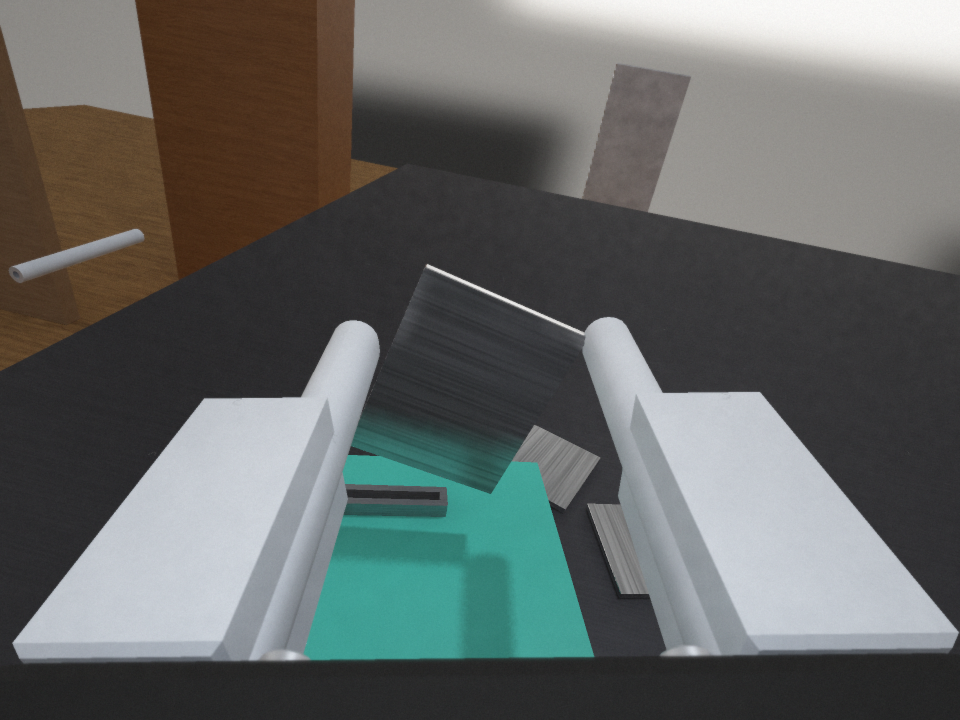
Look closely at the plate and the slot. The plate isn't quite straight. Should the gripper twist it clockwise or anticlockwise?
anticlockwise

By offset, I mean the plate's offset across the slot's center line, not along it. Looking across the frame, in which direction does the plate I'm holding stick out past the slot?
To the right.

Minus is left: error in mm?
14.8 mm

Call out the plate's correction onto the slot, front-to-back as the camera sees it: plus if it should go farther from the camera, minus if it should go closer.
+6.0 mm

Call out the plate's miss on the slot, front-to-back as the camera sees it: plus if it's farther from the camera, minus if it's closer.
-6.0 mm

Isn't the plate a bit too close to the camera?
Yes

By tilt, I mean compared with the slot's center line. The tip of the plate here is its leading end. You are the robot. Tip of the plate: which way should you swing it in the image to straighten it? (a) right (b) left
a

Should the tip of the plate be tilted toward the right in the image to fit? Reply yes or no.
yes

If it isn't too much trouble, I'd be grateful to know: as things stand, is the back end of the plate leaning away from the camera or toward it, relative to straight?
Away

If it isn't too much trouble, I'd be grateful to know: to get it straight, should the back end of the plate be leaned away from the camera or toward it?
Toward

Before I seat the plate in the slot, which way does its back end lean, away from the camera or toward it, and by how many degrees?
Away from the camera, by 2 degrees.
